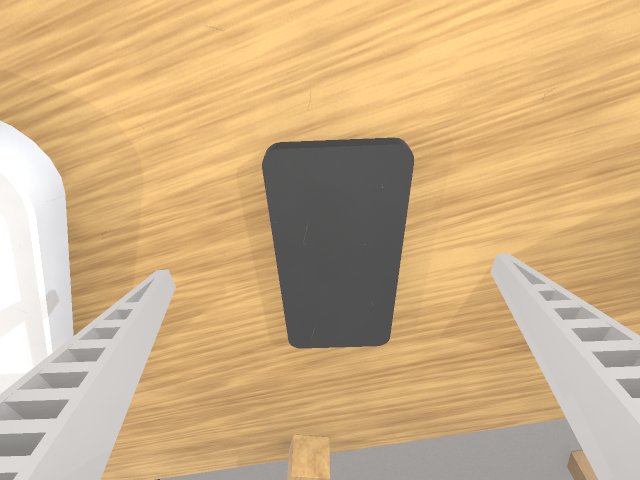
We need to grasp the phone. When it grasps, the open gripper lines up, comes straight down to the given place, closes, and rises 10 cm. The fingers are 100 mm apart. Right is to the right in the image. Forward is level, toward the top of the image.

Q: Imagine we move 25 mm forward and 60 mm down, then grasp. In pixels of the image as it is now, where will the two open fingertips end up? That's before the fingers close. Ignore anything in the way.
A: (207, 134) and (450, 120)

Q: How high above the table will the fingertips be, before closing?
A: 5 mm

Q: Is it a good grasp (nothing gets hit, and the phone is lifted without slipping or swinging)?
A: No
